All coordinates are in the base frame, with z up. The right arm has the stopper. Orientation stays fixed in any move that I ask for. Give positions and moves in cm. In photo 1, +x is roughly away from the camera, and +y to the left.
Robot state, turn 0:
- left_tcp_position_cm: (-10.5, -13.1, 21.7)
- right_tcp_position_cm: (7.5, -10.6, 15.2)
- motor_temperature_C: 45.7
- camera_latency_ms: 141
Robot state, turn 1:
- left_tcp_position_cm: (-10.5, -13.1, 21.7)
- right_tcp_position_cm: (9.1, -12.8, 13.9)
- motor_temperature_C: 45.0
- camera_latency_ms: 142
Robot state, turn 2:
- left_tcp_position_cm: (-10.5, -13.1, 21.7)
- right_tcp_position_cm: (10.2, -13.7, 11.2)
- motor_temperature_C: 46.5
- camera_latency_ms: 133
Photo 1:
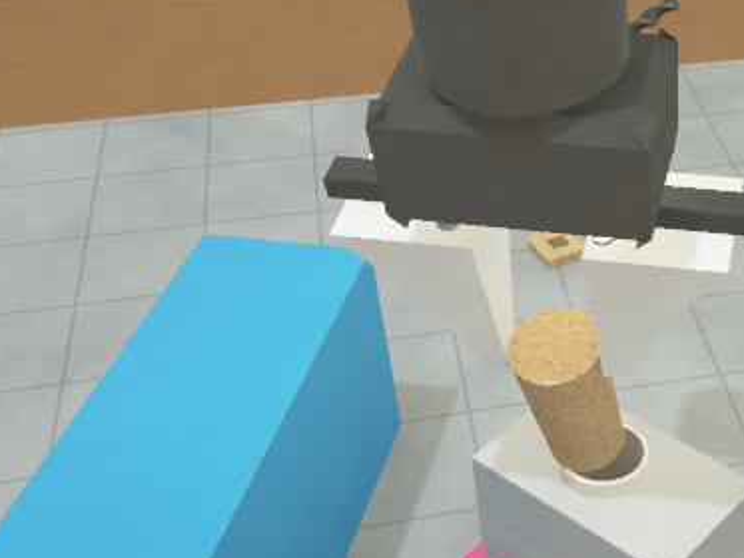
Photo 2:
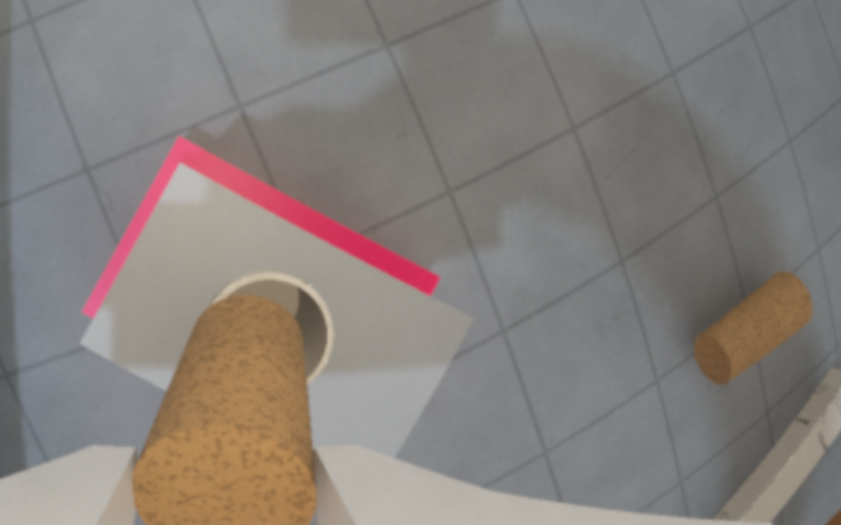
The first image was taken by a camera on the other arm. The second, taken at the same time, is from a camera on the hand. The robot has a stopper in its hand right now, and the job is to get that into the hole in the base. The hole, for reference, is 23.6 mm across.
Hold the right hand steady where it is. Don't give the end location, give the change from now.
(0.0, 0.0, 0.0)
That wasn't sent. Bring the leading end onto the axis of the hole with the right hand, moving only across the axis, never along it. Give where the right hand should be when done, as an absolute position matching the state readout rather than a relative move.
(10.1, -14.1, 11.2)
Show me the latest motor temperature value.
46.5 C
